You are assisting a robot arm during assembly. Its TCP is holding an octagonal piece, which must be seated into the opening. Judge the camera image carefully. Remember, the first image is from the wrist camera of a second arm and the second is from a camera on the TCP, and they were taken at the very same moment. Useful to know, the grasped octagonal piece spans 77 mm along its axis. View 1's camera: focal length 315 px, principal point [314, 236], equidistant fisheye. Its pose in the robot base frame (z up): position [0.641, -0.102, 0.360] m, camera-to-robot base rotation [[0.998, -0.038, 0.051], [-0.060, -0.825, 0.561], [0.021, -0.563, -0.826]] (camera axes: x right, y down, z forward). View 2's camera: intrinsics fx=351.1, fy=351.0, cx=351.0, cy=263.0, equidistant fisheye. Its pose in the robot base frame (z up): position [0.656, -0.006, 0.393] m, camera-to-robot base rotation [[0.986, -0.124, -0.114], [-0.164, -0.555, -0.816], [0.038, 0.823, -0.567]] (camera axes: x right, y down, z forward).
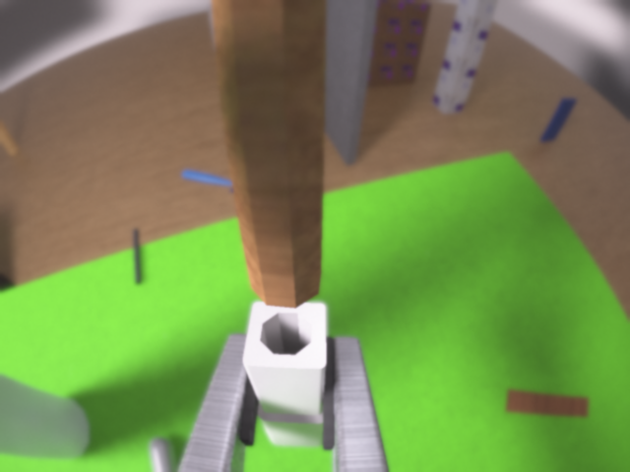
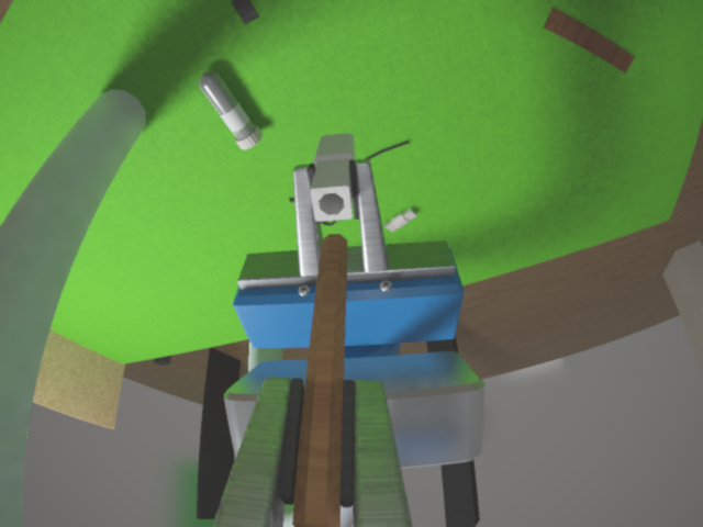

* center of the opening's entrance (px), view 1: [286, 332]
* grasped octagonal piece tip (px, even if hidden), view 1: [287, 283]
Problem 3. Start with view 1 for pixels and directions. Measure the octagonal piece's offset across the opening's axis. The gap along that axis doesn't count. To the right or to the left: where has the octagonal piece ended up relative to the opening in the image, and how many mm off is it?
To the right, 1 mm
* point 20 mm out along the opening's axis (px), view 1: [275, 237]
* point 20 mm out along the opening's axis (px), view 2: [327, 239]
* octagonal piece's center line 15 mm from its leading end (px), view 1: [277, 161]
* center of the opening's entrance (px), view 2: [331, 204]
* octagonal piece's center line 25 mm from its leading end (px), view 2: [330, 304]
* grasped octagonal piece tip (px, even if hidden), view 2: [335, 243]
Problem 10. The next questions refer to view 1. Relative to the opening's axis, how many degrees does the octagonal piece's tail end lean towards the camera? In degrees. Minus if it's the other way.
0
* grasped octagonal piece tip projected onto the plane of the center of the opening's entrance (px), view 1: [294, 354]
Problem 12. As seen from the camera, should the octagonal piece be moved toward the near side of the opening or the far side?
far
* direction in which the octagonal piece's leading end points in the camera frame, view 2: [0.01, -0.64, 0.77]
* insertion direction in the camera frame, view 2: [0.01, -0.64, 0.77]
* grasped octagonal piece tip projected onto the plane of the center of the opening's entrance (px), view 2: [337, 214]
